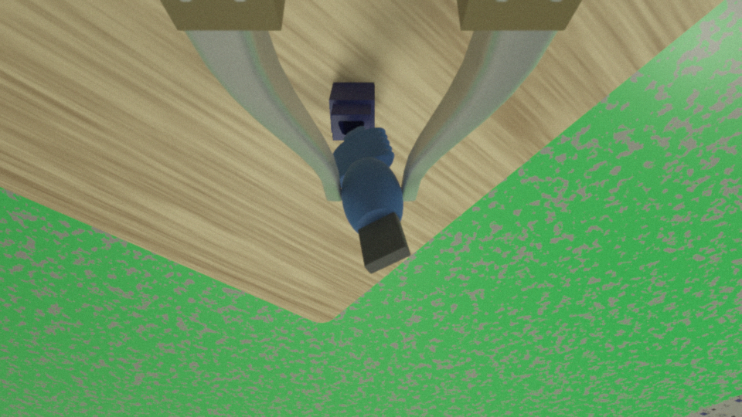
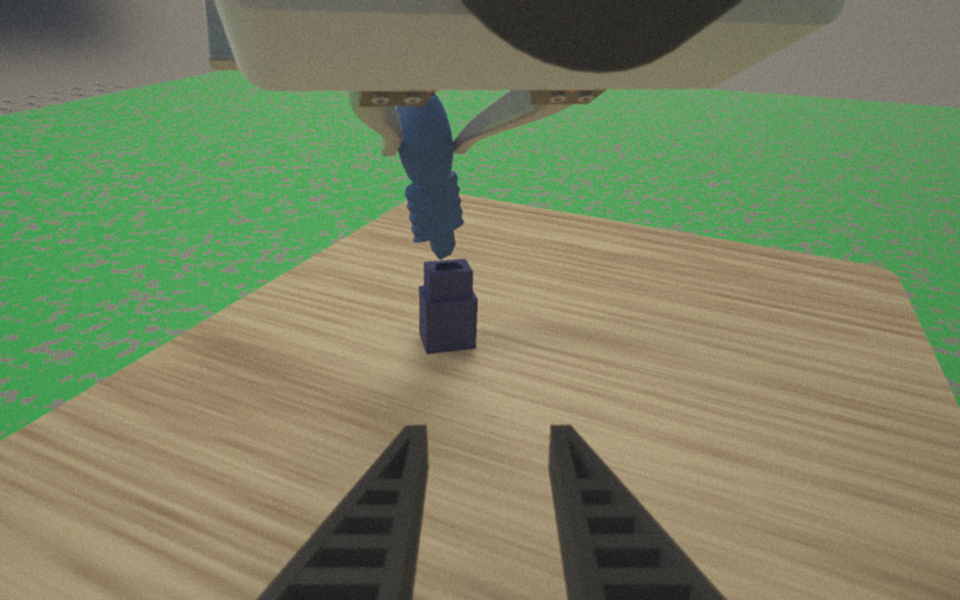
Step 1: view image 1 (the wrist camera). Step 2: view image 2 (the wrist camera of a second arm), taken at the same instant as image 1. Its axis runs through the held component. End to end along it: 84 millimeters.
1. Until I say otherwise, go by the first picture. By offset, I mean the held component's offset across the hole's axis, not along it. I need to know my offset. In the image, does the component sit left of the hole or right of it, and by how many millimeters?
Right of it, 2.2 mm

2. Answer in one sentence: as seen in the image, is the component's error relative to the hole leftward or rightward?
Its error is rightward.

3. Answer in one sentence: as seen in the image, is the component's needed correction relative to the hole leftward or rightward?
Its needed correction is leftward.

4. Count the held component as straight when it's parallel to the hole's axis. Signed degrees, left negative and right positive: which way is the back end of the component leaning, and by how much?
+9°

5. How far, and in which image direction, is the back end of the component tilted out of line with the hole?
9° to the right

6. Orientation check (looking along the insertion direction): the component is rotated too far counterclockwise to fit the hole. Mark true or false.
True

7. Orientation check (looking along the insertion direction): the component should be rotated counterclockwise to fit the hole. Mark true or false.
False

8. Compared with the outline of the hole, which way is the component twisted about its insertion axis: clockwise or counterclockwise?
It's twisted counterclockwise.
